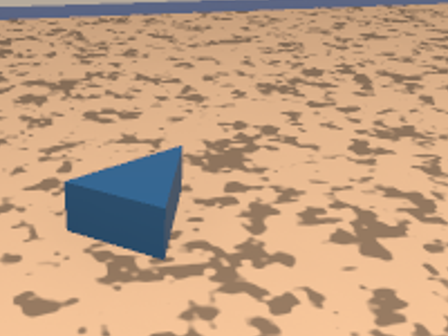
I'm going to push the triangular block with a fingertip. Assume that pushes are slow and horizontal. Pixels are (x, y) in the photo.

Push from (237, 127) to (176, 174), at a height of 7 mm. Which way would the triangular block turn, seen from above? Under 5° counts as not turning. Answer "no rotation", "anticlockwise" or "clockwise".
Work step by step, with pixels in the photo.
In the photo, it goes mostly left.
The center of mass is at (138, 200).
The push's line passes through the center of mass.
Pushing left, through the center of mass, slides it with almost no turn.
Answer: no rotation
